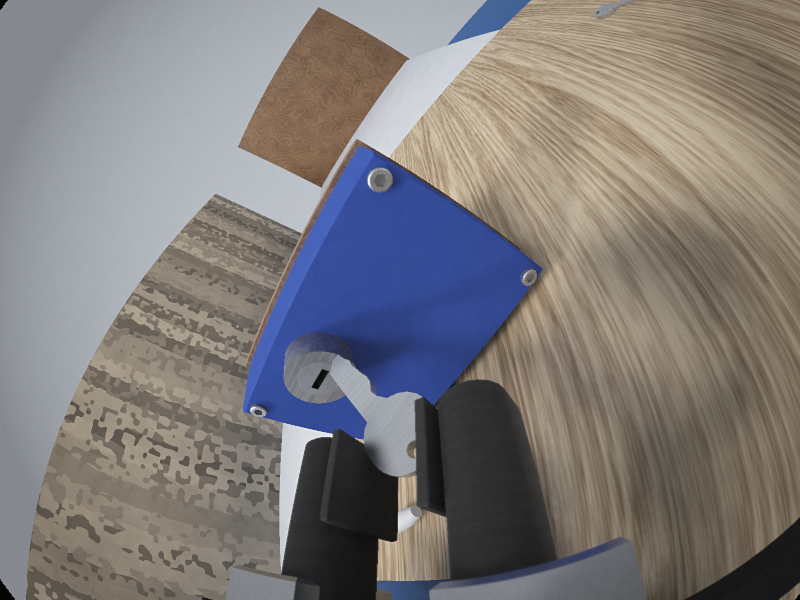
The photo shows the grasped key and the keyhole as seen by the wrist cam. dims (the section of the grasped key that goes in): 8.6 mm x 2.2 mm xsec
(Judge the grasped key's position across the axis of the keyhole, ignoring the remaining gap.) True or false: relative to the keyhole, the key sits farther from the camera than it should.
False
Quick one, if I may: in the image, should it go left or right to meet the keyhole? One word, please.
left
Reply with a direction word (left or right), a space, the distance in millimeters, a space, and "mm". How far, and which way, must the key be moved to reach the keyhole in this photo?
left 5.9 mm
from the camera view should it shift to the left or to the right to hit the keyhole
to the left
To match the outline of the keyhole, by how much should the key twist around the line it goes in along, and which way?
Anticlockwise, 21°.
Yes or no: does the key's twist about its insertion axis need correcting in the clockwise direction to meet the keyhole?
No
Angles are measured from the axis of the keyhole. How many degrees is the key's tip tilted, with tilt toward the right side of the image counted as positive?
-20°
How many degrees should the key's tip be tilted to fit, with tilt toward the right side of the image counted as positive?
20°
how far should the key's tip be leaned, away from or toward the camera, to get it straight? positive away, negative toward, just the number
-6°
